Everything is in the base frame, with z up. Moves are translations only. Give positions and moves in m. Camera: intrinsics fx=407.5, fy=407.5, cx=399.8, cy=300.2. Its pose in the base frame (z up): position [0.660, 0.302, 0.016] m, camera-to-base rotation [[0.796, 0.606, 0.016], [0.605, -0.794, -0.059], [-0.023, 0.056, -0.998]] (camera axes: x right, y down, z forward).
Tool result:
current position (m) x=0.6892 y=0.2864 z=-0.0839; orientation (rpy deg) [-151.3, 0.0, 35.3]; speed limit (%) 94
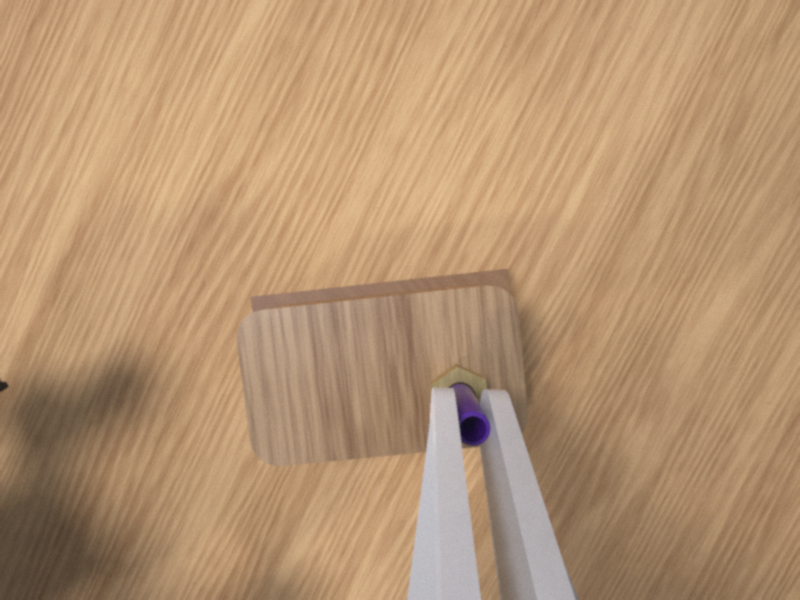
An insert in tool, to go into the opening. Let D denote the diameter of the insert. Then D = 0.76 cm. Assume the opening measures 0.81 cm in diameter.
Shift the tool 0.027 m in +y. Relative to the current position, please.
x=0.0000 y=0.0270 z=0.0000
